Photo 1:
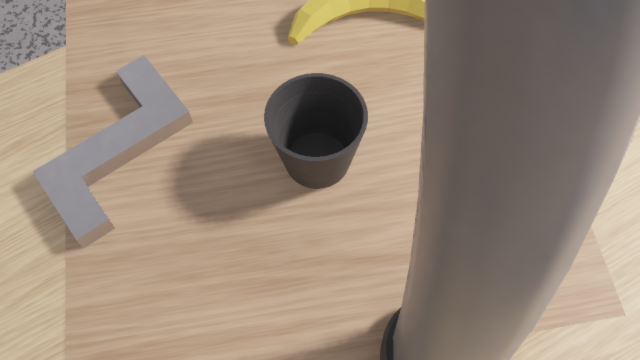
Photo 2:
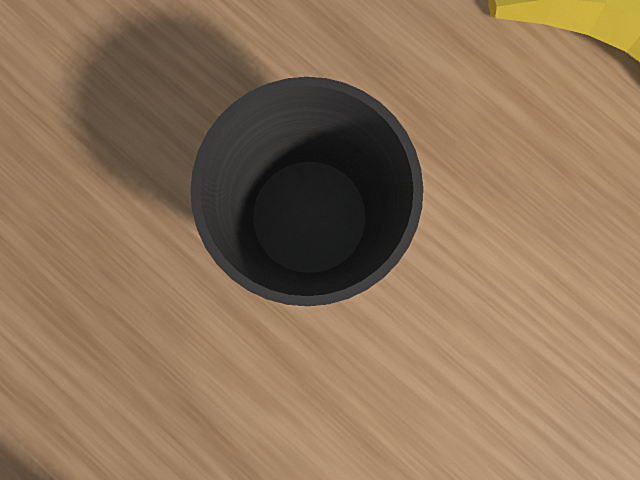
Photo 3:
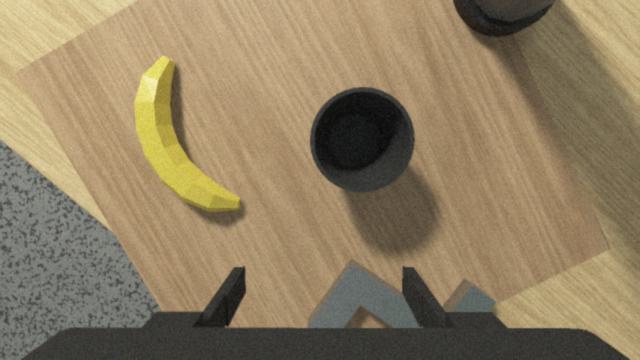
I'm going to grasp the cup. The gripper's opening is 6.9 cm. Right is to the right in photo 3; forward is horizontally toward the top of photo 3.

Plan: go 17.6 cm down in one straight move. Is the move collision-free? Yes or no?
Yes
